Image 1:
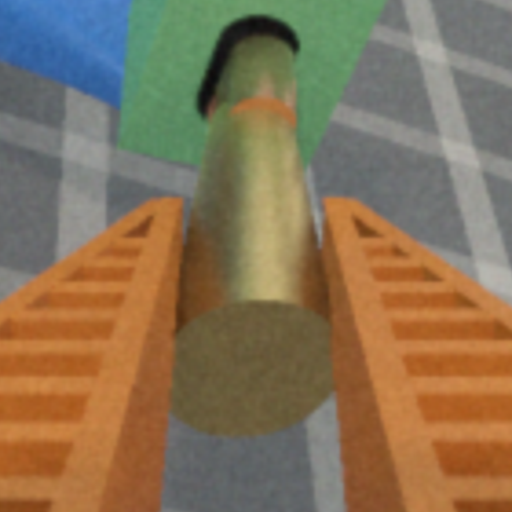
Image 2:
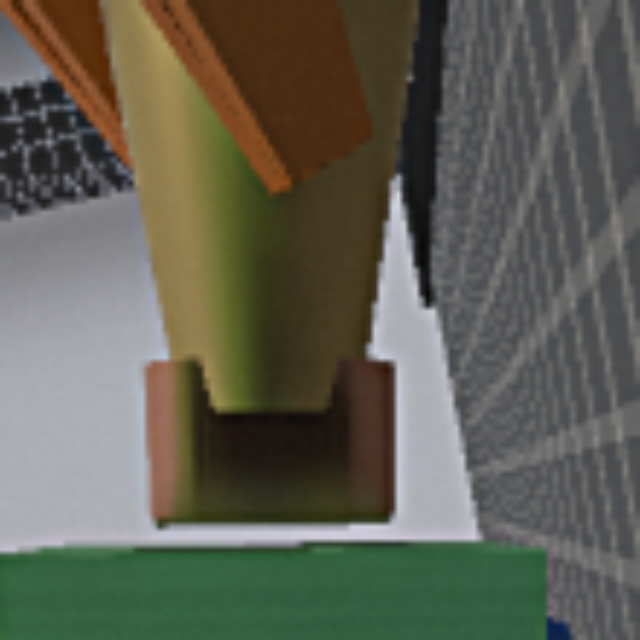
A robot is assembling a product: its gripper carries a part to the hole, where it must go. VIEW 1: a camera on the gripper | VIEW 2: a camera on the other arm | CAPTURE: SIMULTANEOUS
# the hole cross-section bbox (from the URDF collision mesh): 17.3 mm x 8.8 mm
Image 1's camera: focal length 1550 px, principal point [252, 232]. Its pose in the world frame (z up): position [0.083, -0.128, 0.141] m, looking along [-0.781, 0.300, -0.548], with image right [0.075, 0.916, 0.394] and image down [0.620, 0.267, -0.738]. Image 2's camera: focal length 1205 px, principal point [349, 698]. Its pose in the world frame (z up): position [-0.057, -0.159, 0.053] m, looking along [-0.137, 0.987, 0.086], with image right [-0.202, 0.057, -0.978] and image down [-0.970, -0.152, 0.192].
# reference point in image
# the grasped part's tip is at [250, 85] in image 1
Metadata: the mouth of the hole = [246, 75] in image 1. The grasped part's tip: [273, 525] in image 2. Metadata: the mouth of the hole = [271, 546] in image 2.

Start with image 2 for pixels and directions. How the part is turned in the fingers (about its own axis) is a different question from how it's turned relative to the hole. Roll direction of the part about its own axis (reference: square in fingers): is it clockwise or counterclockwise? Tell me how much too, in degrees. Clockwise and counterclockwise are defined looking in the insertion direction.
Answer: 17° clockwise
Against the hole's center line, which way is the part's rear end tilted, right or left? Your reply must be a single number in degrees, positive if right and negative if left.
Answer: 0
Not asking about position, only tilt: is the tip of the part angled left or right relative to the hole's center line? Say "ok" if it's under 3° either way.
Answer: ok
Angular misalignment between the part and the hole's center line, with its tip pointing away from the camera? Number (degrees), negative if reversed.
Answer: 0
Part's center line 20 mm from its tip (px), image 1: [249, 225]
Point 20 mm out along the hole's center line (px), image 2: [264, 208]
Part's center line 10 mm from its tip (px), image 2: [269, 360]
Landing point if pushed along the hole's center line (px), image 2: [274, 546]
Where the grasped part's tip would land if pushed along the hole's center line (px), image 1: [250, 77]
